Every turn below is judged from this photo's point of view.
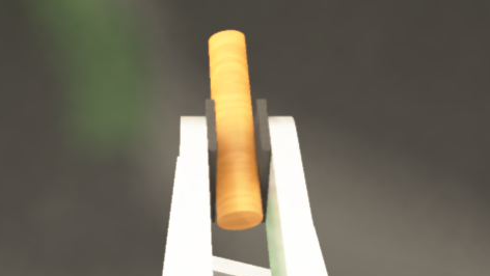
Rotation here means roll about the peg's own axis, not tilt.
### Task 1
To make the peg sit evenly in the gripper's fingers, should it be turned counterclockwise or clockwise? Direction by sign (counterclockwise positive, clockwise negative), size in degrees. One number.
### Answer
-11
